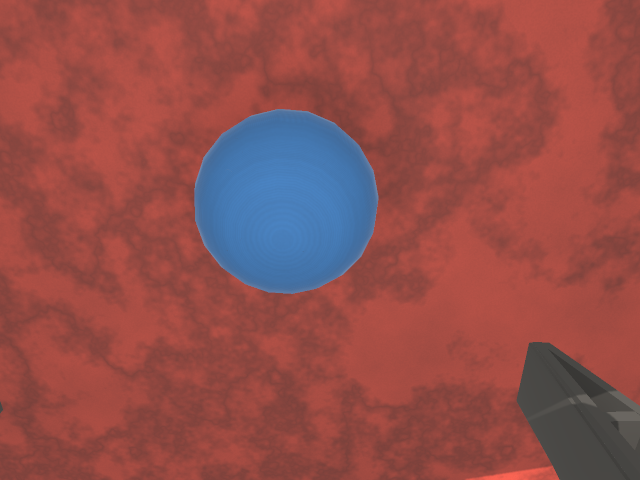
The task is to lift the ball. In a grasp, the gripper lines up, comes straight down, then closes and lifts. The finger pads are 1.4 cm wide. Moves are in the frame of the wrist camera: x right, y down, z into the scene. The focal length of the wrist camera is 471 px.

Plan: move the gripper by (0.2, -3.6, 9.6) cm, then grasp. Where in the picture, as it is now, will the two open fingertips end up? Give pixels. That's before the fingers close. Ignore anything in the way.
(166, 218) and (425, 215)

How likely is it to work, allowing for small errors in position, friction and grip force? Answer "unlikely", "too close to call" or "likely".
likely
